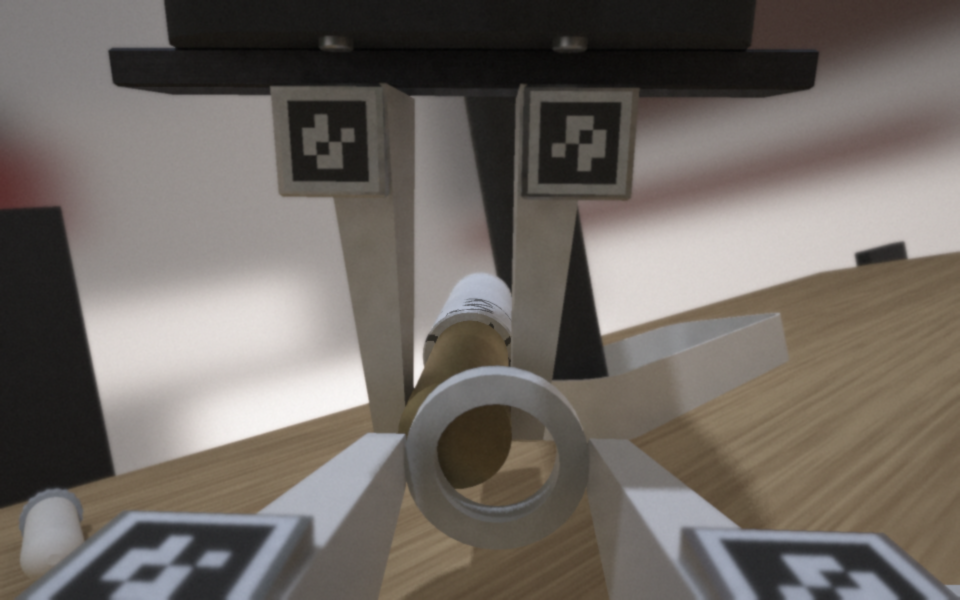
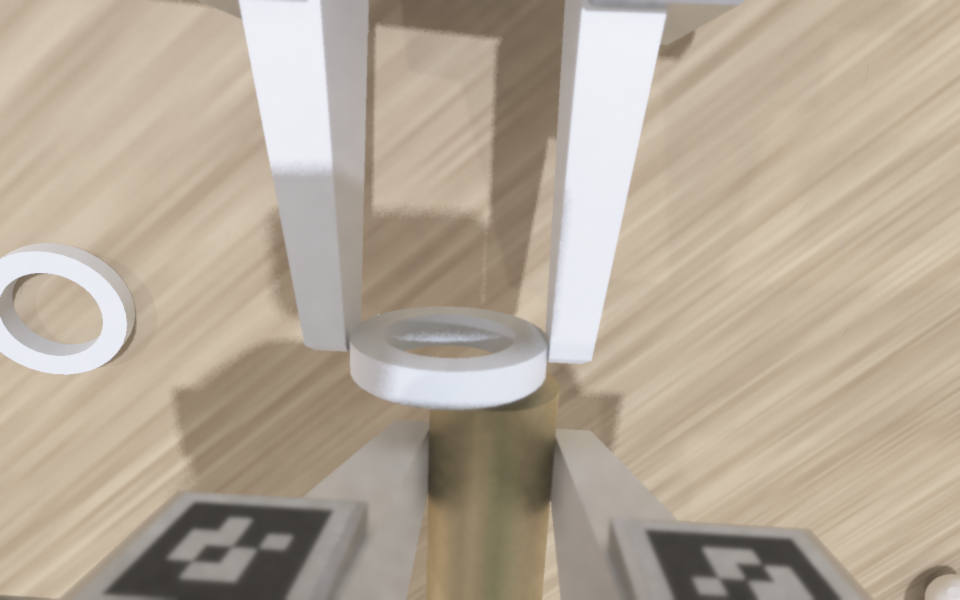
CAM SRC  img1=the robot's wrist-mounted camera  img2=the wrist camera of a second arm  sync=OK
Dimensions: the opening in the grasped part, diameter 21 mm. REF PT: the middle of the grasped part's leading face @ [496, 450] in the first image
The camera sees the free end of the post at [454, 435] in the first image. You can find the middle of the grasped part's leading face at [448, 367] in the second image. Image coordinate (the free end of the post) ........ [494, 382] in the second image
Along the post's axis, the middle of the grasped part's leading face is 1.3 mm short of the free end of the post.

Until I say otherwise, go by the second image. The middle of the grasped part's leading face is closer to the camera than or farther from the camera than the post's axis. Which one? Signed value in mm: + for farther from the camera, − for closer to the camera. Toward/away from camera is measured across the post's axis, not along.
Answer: 2

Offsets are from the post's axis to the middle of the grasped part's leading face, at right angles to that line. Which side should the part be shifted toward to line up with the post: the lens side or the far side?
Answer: the lens side

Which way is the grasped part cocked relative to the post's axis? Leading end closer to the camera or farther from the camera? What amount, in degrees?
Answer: 0 deg

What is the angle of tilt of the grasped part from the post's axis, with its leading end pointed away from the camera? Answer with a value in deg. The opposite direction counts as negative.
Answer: 0

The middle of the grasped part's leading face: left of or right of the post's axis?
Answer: Left

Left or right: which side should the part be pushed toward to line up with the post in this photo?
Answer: right
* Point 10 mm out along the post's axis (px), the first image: [450, 459]
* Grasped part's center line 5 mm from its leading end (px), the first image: [496, 462]
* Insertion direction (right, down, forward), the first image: [0.04, -0.17, 0.99]
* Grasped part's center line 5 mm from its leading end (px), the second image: [449, 338]
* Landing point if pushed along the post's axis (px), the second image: [448, 375]
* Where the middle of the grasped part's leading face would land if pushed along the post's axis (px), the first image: [496, 447]
